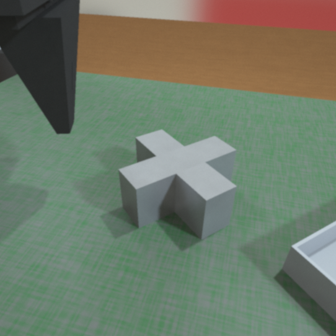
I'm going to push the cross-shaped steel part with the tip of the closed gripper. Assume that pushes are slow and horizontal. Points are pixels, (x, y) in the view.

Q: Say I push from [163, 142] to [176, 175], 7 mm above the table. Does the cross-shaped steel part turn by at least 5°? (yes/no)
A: yes
